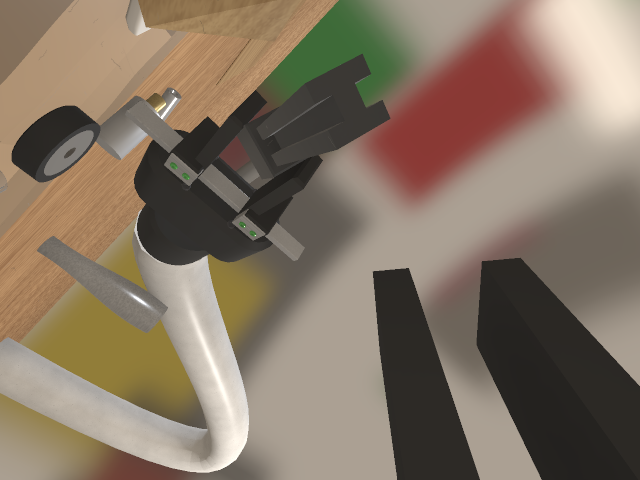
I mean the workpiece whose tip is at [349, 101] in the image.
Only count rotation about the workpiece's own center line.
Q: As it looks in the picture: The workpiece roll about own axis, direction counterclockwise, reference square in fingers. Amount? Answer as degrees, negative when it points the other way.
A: -18

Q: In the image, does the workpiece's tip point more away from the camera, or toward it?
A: Toward

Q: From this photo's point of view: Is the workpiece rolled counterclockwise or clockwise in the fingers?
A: Clockwise

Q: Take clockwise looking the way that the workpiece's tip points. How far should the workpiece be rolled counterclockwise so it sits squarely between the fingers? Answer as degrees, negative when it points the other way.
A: -18
